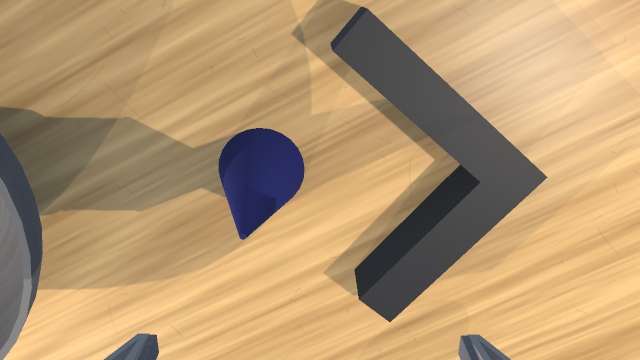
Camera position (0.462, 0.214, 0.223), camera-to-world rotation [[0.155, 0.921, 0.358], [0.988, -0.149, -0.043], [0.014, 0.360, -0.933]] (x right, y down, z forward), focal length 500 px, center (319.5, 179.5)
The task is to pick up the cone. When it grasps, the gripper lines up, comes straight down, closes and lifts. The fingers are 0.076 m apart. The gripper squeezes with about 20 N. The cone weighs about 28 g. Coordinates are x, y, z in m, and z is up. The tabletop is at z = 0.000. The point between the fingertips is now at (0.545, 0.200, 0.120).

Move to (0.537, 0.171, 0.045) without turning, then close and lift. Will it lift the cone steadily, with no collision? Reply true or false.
true

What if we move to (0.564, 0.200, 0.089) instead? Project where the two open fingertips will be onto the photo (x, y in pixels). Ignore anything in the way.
(201, 328) and (436, 328)

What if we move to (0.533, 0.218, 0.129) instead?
(210, 317) and (544, 319)
